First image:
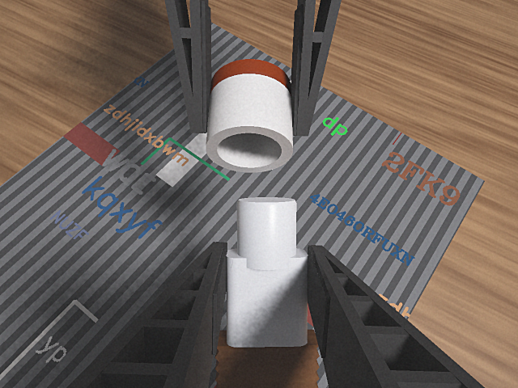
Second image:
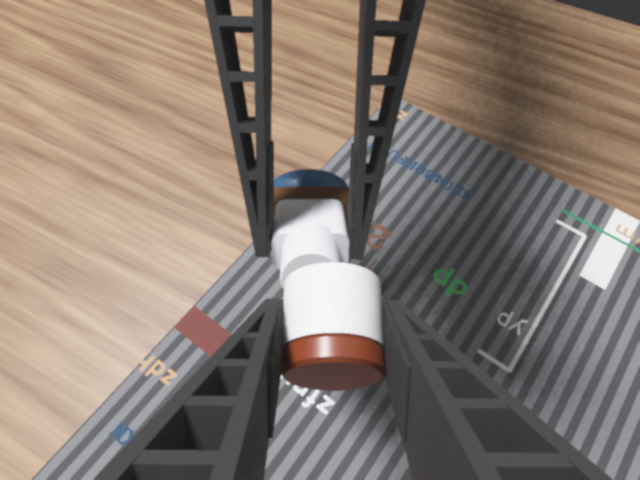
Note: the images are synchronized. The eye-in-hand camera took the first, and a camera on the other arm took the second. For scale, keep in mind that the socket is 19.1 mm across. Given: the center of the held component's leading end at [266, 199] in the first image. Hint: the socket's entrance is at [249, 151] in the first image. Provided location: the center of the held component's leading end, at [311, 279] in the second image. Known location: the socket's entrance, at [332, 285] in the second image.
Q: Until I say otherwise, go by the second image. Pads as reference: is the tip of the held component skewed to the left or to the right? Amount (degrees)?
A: Right, 2°
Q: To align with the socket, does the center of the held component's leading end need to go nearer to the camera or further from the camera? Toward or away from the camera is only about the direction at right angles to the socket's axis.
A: Nearer
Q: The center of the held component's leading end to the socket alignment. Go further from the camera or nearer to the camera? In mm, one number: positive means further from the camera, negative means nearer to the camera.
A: -14
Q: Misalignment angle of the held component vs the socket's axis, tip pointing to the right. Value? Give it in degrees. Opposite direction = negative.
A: 2
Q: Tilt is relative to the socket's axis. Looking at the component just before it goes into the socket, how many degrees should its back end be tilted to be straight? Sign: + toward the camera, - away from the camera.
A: +31°
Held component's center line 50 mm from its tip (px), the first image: [266, 352]
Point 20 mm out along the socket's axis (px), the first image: [247, 213]
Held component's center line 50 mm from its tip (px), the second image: [309, 210]
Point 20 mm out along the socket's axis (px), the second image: [331, 223]
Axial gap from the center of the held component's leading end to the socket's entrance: 9 mm
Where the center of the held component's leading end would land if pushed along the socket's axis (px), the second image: [310, 306]
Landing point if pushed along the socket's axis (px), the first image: [266, 174]
